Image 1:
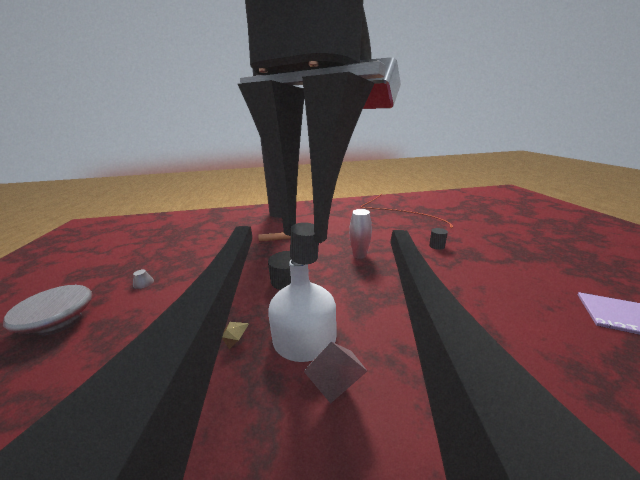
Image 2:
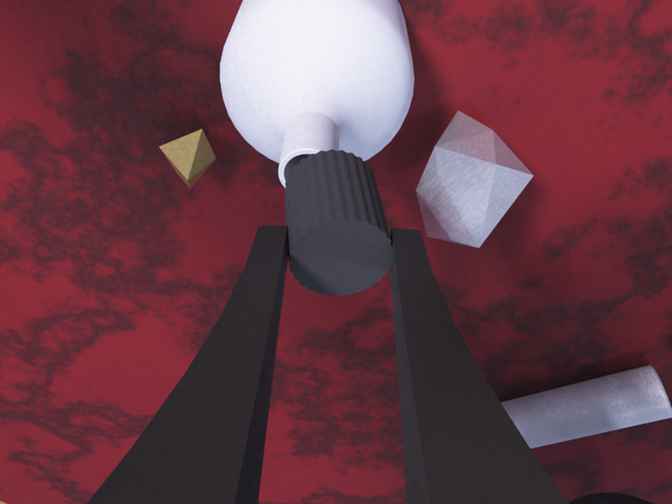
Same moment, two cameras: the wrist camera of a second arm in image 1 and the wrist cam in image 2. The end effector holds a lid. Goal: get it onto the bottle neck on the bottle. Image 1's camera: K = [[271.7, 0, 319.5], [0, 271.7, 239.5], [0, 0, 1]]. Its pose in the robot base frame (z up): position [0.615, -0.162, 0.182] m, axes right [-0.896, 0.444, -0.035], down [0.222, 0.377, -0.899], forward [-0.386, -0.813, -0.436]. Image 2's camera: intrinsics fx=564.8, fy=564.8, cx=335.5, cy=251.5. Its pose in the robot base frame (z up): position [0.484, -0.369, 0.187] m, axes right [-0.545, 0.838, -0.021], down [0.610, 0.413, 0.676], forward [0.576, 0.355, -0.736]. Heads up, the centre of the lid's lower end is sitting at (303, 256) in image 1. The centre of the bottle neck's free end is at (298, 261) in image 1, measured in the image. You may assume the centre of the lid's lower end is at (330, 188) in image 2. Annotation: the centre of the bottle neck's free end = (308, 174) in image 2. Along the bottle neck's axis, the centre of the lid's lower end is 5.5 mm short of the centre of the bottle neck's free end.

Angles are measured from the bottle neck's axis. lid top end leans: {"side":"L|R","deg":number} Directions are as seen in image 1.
{"side":"R","deg":6}
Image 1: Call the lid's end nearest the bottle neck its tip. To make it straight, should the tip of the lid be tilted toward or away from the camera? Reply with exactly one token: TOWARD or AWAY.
TOWARD
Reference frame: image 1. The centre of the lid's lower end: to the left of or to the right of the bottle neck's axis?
right
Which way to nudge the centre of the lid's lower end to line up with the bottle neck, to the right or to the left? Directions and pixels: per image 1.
left
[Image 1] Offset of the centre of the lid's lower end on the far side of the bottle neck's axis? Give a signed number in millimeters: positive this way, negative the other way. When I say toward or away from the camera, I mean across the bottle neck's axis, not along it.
-3.2
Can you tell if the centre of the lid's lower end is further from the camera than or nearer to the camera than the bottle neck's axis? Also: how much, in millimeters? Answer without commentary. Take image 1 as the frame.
nearer, 3.2 mm
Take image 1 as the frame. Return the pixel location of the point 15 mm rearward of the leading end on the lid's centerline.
(304, 239)
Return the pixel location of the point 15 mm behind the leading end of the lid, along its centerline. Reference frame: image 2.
(337, 231)
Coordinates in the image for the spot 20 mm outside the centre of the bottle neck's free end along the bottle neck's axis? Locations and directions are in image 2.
(302, 229)
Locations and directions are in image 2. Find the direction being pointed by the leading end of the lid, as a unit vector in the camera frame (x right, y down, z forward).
[-0.10, -0.67, 0.73]
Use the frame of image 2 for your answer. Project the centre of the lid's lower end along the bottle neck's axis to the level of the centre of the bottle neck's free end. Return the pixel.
(331, 174)
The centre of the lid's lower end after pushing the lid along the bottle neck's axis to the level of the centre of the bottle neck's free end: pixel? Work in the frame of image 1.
(304, 263)
